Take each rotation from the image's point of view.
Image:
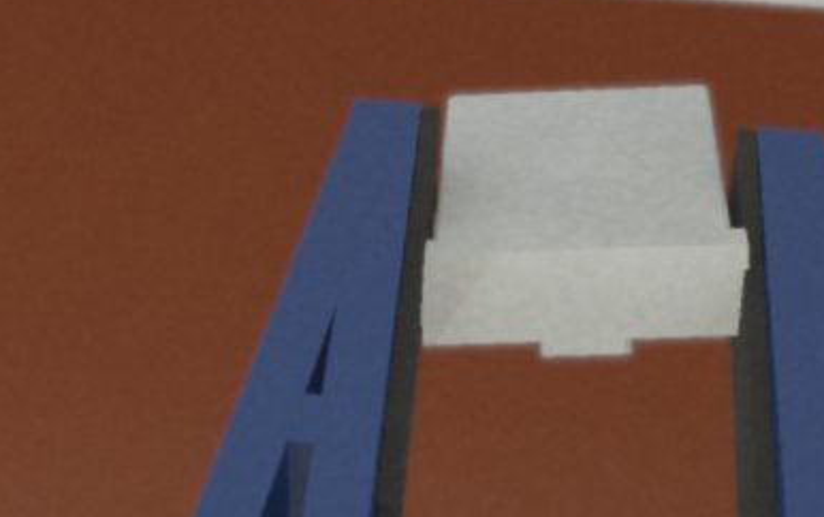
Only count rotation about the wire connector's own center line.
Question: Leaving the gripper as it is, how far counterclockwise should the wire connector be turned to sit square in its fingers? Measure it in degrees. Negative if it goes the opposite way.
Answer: -7
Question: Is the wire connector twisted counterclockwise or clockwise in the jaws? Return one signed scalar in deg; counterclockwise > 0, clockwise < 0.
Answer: 7
